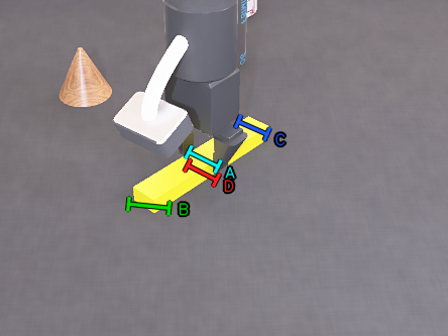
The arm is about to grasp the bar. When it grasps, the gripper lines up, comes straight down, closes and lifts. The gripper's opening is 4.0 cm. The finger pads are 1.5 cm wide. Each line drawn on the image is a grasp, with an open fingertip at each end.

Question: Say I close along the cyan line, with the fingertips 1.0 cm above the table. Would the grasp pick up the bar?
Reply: Yes
